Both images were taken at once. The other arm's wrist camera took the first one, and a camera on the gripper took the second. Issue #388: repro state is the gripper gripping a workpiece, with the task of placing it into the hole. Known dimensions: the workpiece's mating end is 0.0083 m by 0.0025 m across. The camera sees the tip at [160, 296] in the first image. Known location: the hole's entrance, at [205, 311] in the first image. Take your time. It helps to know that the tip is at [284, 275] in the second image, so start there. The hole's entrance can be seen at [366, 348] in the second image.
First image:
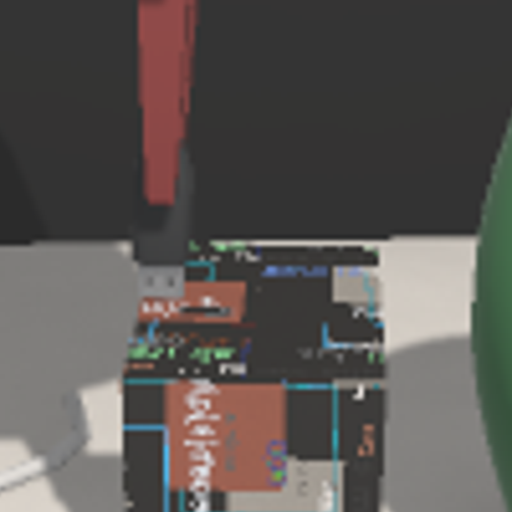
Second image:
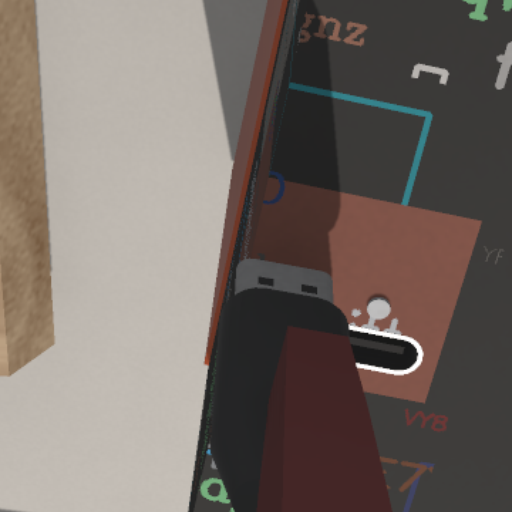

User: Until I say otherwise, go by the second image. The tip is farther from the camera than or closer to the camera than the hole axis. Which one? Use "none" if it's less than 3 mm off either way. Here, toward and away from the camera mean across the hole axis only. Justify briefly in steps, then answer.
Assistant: The second image: tip at [284, 275], hole at [366, 348]
The first image: tip at [160, 296], hole at [205, 311]
Let g be the gap along the axis, d the offset away from the second image's camera, and s the offset to the right in the second image
s ≈ -7.3 mm
In the second image it looks -6.3 mm out along the axis: 0.56 g + 0.83 d + 0.04 s = -6.3
In the first image it looks 2.7 mm out along the axis: 0.93 g - 0.37 d + 0.05 s = 2.7
Solving: g = 0.3 mm, d = -7.5 mm
Answer: closer
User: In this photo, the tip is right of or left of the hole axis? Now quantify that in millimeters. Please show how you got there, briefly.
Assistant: Tip at [284, 275], hole at [366, 348]
Gap along the axis ≈ 0.3 mm
Pushed straight in, it lands at [284, 273]
Its miss has a component of 84.7 px left
Scale that way ≈ 11.6 px/mm
Offset = 84.7 / 11.6 = 7.3 mm
Answer: left, 7.3 mm
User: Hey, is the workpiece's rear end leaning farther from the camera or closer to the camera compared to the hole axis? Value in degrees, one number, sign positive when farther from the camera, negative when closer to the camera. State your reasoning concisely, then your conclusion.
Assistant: Tip at [284, 275]
10 mm back along its center line: [283, 345]
If it were straight, that would be at [279, 340]
The difference has a component of 4.4 px farther from the camera
At about 10.43 px/mm, that's 4.4 / 10.43 = 0.4 mm
Its rear end leans asin(0.4 / 10) = 2° that way, so its tip points closer to the camera
Answer: 2
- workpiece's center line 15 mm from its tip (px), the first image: [162, 217]
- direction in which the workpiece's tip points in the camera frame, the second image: [-0.02, -0.60, 0.80]
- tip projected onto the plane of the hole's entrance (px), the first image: [160, 297]
